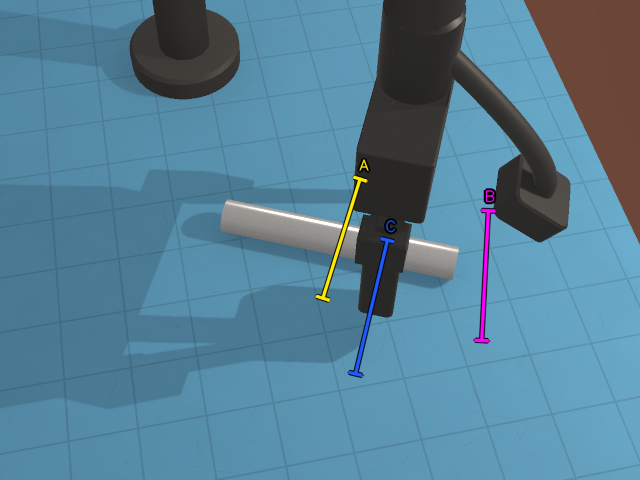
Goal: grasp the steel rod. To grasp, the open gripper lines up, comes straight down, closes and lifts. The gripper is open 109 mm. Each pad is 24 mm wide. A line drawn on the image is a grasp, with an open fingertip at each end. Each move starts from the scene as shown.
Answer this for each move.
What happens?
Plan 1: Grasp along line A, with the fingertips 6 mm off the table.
A finger catches its edge, and pushes it aside.
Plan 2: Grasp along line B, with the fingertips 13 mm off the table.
The fingers miss it, and close on air.
